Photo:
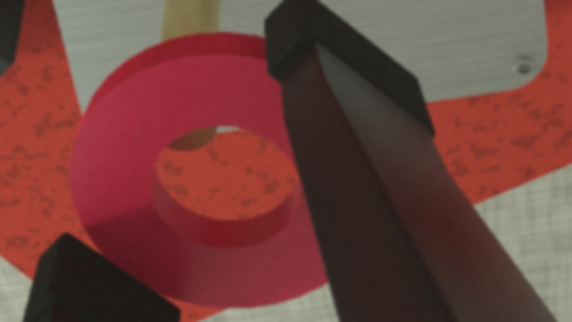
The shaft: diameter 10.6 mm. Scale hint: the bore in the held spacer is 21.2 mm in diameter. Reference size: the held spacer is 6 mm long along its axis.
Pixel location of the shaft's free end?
(183, 122)
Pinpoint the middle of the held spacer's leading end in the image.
(226, 162)
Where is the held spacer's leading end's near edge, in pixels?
(232, 31)
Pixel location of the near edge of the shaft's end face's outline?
(184, 92)
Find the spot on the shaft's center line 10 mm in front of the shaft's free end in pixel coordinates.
(181, 158)
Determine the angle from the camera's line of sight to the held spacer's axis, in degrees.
37°
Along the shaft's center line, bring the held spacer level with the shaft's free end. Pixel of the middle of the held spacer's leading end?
(227, 126)
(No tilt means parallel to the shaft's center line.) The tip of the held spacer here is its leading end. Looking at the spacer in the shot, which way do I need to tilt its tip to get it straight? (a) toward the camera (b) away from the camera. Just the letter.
b
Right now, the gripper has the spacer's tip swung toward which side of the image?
Right
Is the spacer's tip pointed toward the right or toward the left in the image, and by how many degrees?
Toward the right, 3°
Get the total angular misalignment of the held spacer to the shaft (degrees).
5°
